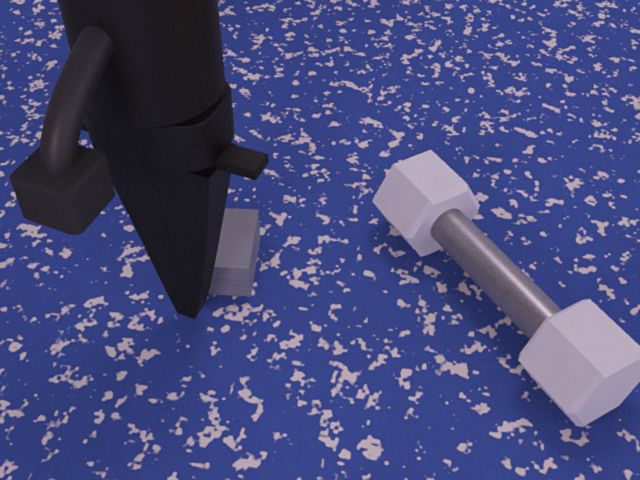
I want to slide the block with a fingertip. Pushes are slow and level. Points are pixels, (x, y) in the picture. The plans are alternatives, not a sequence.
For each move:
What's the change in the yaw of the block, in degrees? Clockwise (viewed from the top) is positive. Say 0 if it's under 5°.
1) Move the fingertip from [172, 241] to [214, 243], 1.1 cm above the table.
21
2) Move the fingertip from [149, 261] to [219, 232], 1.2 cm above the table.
32
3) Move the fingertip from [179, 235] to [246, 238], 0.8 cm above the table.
58
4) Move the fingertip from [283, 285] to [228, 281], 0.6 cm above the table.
40
